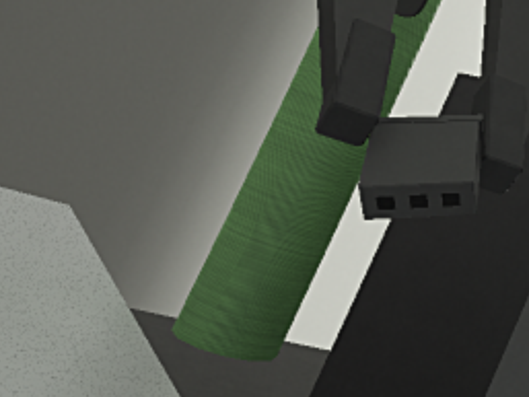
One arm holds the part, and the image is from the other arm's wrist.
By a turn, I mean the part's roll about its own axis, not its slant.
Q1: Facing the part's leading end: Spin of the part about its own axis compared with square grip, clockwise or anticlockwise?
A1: anticlockwise
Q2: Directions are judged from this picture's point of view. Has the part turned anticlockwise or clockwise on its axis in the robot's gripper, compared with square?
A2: anticlockwise
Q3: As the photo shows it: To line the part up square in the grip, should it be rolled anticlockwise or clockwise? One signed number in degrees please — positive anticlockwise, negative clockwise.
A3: -30
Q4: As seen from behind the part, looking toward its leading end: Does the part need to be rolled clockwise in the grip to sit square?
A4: no
